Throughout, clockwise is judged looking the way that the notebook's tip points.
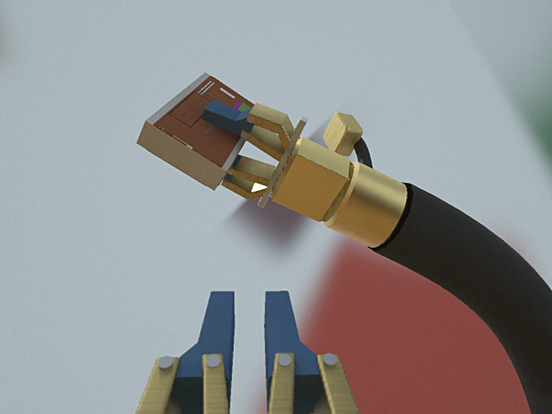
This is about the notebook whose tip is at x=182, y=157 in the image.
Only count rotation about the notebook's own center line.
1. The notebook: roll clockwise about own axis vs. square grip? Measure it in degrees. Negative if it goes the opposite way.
-9

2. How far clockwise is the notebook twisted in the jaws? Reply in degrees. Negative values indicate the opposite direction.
-9
